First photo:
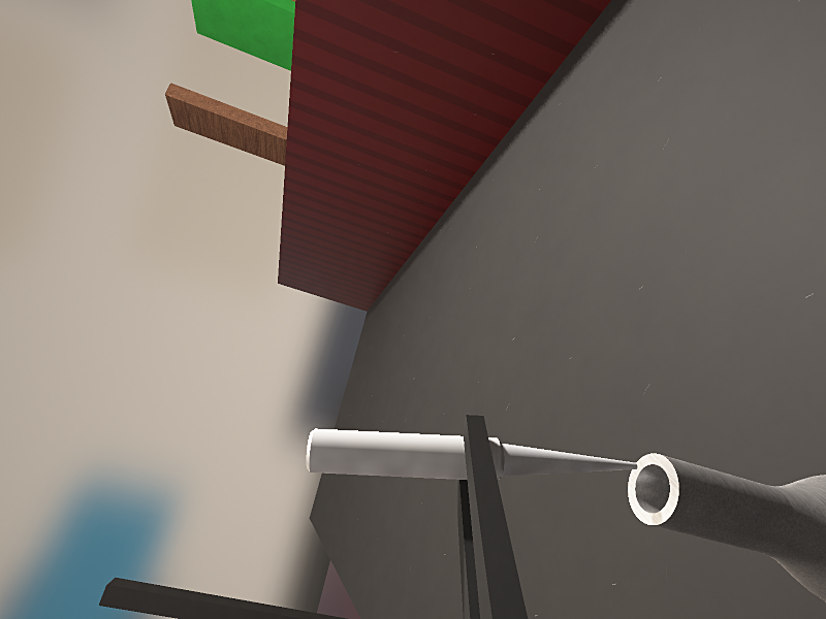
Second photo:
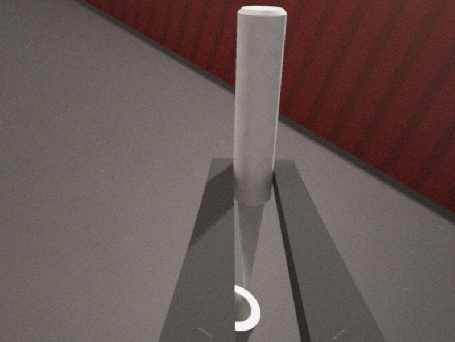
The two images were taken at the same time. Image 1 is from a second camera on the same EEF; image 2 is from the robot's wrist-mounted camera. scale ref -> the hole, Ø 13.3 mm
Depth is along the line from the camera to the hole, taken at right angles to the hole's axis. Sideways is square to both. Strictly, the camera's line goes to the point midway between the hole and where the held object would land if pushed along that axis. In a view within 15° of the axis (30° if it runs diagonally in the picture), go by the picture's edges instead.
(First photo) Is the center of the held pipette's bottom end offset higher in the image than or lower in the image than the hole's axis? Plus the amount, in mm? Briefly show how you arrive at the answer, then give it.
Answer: Tip at (636, 466), hole at (651, 488)
Gap along the axis ≈ 5.5 mm
Pushed straight in, it lands at (652, 470)
Its miss has a component of 17.2 px toward the top of the picture
Scale that way ≈ 3.62 px/mm
Offset = 17.2 / 3.62 = 4.8 mm
Answer: Higher, 4.8 mm
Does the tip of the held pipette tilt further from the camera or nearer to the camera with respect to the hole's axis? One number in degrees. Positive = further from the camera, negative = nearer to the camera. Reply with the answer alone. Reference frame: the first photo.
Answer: -12
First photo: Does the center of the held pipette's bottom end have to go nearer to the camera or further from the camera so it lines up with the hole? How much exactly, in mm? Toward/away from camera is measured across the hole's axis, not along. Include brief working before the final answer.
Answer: The first photo: tip at (636, 466), hole at (651, 488)
The second photo: tip at (246, 288), hole at (234, 306)
Let g be the gap along the axis, d the offset away from the first photo's camera, and s the offset downward in the first photo
s ≈ -4.8 mm
In the first photo it looks 4.7 mm out along the axis: 0.75 g + 0.66 d + 0.01 s = 4.7
In the second photo it looks 1.3 mm across the axis (right is positive): -0.9 d - 0.43 s = 1.3
Solving: g = 5.6 mm, d = 0.8 mm
Answer: Nearer, 0.8 mm
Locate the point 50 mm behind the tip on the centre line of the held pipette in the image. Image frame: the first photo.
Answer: (460, 457)
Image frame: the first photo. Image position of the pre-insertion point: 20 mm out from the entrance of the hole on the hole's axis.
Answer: (590, 471)
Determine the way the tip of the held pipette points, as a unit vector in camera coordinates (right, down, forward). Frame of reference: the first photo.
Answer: [1.00, 0.06, 0.04]
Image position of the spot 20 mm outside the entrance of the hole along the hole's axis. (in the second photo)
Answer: (253, 265)
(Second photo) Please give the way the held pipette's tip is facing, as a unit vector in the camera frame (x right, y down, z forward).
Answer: [-0.02, 0.88, 0.48]
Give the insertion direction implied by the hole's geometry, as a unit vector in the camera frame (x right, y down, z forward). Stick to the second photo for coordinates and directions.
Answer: [-0.31, 0.83, 0.46]
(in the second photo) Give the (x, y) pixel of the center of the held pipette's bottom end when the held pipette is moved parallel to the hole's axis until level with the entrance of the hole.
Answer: (241, 298)
